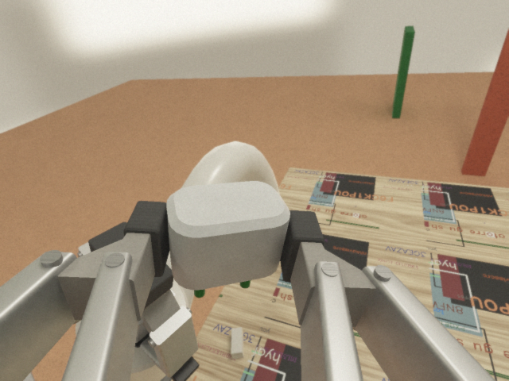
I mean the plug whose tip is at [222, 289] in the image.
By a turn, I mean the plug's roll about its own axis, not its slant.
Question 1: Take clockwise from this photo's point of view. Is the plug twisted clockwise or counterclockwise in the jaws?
counterclockwise
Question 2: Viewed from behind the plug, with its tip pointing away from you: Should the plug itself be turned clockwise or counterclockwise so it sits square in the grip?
clockwise
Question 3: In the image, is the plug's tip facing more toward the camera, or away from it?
away
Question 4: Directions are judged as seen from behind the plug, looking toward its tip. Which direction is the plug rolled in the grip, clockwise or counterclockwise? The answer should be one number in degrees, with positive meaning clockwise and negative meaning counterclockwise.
-16
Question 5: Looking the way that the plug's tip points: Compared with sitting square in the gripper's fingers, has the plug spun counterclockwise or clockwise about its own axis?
counterclockwise
